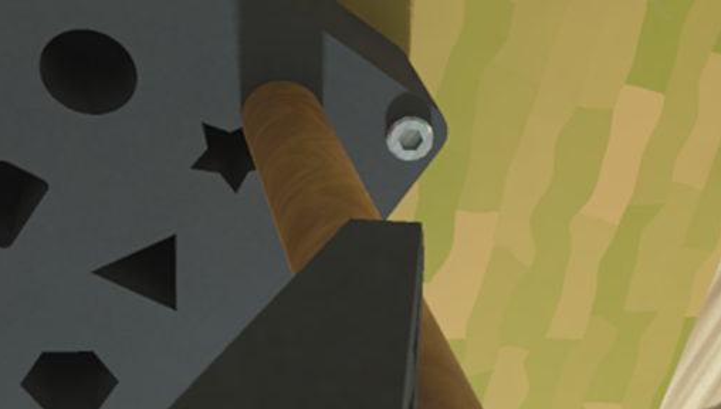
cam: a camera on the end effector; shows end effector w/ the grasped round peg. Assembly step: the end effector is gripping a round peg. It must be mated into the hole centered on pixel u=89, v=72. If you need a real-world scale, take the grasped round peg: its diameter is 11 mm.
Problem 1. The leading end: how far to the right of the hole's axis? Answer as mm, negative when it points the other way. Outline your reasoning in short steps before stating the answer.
Leading end at (283, 119), hole at (89, 72)
Gap along the axis ≈ 0.5 mm
Pushed straight in, it lands at (282, 118)
Its miss has a component of 189.3 px to the right
Scale that way ≈ 8.08 px/mm
Offset = 189.3 / 8.08 = 23.4 mm
Answer: 23.4
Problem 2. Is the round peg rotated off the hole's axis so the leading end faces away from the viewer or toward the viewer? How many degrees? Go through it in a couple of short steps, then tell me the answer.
If it were straight, the round peg would be seen about 22° from end-on
It's seen about 21° from end-on
Its rear end leans 22 - 21 = 1° toward the viewer, so its leading end points away from the viewer
Answer: Away, 1°
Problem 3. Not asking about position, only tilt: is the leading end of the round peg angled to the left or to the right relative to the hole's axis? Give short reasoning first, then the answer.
Leading end at (283, 119)
30 mm back along its center line: (322, 209)
If it were straight, that would be at (309, 216)
The difference has a component of 13.1 px to the right
At about 8.91 px/mm, that's 13.1 / 8.91 = 1.5 mm
Its rear end leans asin(1.5 / 30) = 3° that way, so its leading end points to the left
Answer: Left
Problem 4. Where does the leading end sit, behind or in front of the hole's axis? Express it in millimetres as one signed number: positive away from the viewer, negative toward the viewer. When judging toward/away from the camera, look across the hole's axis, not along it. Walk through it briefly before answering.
Leading end at (283, 119), hole at (89, 72)
Gap along the axis ≈ 0.5 mm
Pushed straight in, it lands at (282, 118)
Its miss has a component of 43.6 px away from the viewer
Scale that way ≈ 7.27 px/mm
Offset = 43.6 / 7.27 = 6.0 mm
Answer: 6.0
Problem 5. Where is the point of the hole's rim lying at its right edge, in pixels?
(137, 73)
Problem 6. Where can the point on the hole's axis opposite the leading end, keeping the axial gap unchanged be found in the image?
(89, 74)
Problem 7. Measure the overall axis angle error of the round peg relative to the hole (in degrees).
3°
